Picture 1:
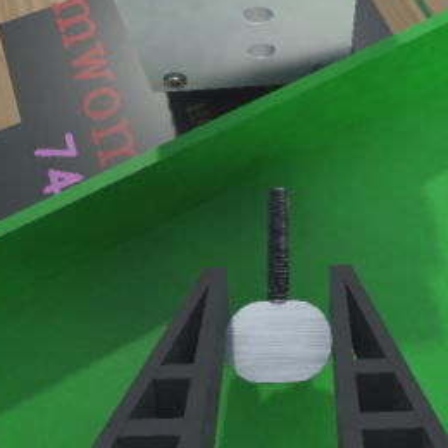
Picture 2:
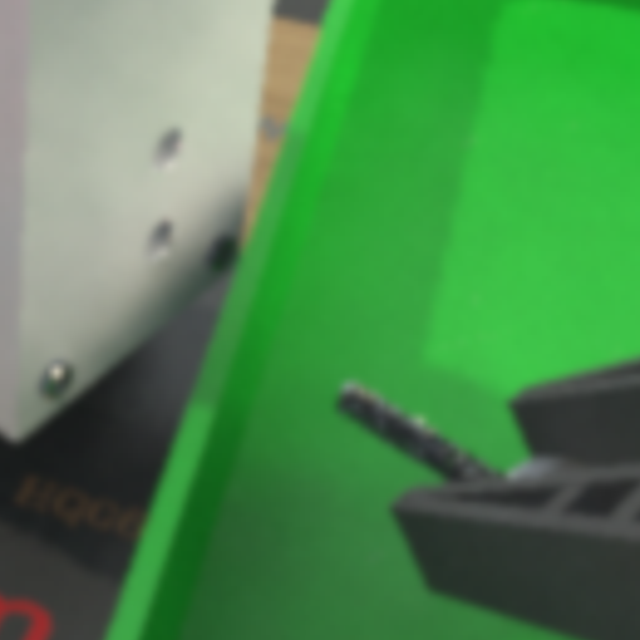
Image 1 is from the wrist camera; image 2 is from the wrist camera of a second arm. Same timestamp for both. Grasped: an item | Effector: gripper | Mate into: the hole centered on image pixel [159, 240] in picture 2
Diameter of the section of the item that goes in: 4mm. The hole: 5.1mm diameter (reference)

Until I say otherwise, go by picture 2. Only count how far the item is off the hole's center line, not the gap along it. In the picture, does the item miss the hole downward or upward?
It misses downward in the picture.

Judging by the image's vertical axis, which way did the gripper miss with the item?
Down

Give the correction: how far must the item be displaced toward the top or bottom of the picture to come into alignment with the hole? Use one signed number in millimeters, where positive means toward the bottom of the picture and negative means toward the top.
-5.0 mm

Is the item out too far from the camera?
Yes
